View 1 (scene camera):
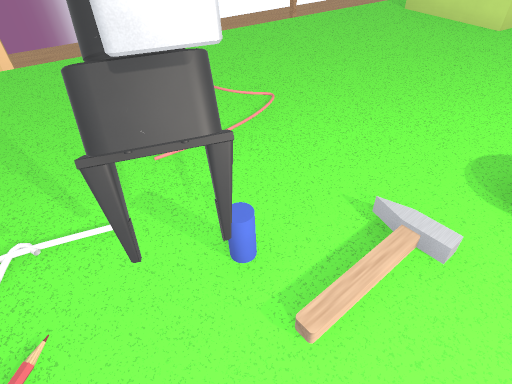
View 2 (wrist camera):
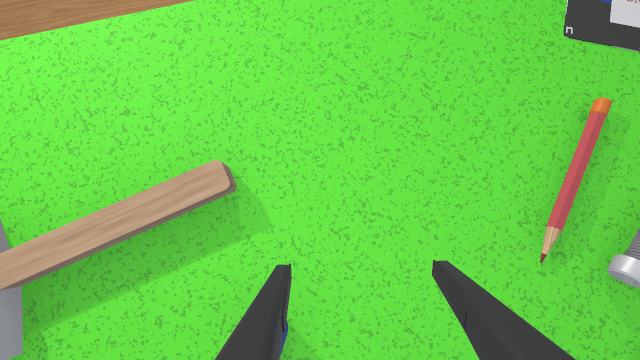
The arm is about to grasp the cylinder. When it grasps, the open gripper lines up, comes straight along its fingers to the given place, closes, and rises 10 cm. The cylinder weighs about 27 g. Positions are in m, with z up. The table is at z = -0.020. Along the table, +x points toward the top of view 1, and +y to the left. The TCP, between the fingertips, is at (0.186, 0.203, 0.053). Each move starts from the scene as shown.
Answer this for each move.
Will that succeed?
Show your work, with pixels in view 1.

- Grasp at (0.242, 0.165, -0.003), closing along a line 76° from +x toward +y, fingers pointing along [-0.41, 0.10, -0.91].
Open fingertips: (214, 235) and (273, 244)
Their height above the table: 0.017 m
Way in: clear.
The fingers overlap it by 0.036 m from their tips.
Width at the pads: 0.025 m
Once gripped, the pads press on it head-on.
Weight: about 27 g
Center of mass: (241, 233)
The pads can hold that.
Answer: Yes

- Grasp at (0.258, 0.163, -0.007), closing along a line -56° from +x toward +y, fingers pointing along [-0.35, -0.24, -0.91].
Open fingertips: (221, 244) and (270, 218)
Their height above the table: 0.013 m
Way in: clear.
The fingers overlap it by 0.011 m from their tips.
They only catch its edge, so the first finger pushes it aside.
Answer: No

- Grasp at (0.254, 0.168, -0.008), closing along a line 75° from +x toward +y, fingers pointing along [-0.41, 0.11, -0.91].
Open fingertips: (214, 229) and (270, 239)
Their height above the table: 0.012 m
Way in: clear.
The fingers overlap it by 0.011 m from their tips.
They only catch its edge, so the first finger pushes it aside.
Answer: No
